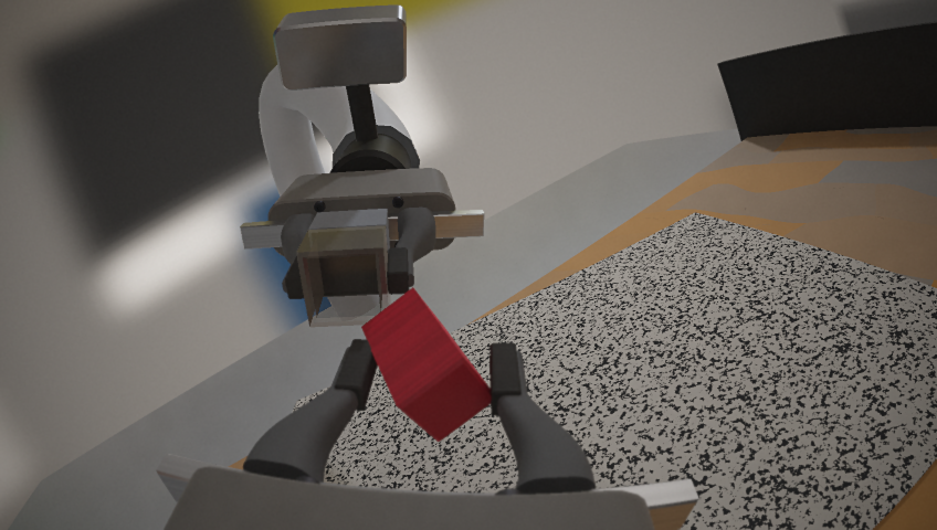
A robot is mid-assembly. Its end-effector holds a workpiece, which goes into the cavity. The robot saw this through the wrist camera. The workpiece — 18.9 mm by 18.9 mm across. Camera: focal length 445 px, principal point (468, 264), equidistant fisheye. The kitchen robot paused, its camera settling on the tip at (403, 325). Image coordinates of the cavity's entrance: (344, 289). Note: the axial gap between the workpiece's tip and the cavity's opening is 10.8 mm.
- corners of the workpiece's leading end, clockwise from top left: (364, 325), (411, 289), (440, 326), (396, 358)
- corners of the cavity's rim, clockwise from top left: (306, 260), (375, 256), (380, 316), (316, 319)
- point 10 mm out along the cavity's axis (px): (340, 305)
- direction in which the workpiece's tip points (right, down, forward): [-0.42, -0.40, 0.82]
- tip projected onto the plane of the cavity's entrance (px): (403, 307)
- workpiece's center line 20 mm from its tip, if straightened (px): (404, 367)
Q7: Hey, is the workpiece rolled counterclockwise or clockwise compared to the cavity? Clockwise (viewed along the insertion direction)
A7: counterclockwise
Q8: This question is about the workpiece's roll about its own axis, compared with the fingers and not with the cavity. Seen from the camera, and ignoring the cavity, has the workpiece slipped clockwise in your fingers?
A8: No
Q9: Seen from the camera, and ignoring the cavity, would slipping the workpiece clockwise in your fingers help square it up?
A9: Yes
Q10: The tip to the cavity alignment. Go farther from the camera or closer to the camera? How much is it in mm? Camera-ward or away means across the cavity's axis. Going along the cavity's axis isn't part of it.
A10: 4.2 mm closer
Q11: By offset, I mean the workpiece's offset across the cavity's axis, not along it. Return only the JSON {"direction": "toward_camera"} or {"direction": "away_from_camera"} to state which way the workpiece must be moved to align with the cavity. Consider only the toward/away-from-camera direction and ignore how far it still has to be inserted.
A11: {"direction": "toward_camera"}
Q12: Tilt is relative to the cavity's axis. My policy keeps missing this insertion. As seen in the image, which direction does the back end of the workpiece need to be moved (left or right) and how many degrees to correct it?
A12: Left, 17 degrees
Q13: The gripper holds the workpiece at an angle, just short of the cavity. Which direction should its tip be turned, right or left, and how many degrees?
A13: Right, 17 degrees
